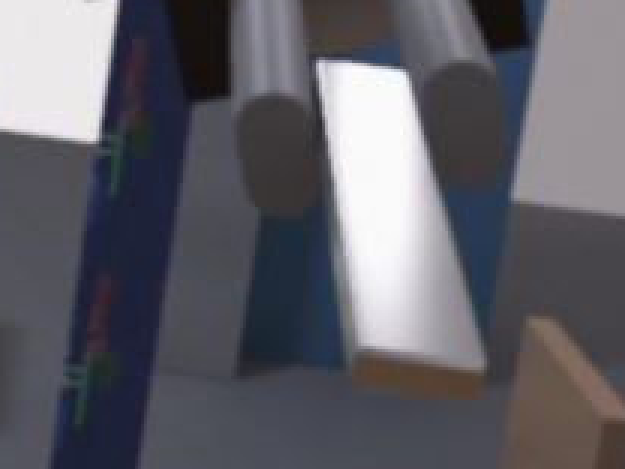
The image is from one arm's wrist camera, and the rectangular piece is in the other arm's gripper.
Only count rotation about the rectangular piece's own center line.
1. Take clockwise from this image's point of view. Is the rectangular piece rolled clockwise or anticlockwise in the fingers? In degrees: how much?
clockwise, 20°

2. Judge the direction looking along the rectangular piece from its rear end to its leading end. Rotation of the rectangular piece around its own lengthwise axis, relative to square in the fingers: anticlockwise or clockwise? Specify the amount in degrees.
anticlockwise, 20°

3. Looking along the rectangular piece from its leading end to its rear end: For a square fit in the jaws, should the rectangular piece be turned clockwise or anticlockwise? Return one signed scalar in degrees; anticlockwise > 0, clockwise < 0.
20

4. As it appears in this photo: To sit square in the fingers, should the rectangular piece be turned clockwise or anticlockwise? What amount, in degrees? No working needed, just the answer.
anticlockwise, 20°
